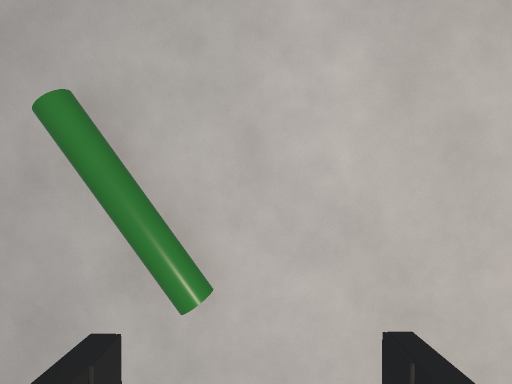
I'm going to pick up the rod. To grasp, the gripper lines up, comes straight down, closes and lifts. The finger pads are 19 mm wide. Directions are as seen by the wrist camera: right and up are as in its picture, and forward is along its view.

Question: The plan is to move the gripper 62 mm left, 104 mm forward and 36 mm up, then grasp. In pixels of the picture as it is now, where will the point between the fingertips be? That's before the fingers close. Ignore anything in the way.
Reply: (158, 224)

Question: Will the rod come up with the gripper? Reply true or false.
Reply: true

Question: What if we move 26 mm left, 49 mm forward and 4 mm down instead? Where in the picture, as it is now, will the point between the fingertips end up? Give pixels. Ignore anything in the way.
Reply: (199, 317)

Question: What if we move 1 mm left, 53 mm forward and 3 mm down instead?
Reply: (251, 311)

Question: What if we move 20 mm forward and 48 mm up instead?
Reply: (252, 214)
